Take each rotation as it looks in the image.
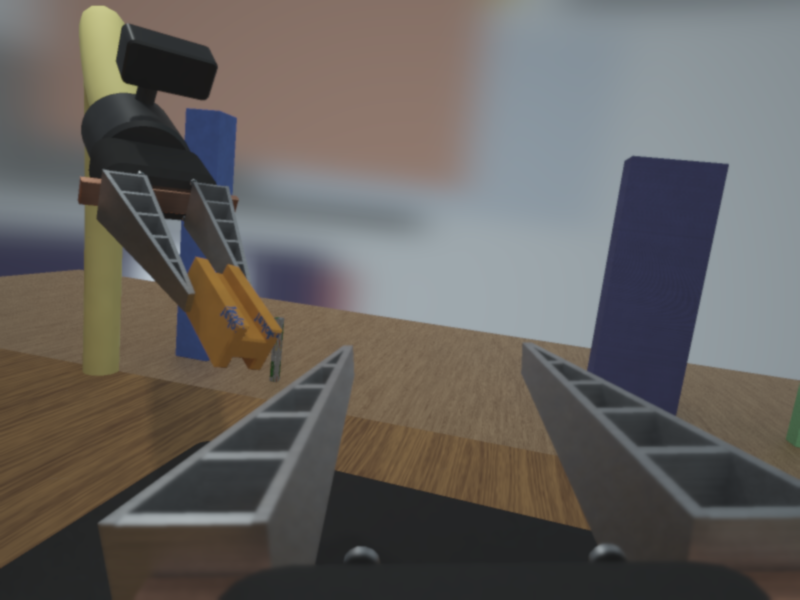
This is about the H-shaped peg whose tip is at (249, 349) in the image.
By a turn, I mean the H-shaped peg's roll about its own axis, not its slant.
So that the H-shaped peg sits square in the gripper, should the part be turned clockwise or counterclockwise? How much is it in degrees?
Counterclockwise, 12.5°
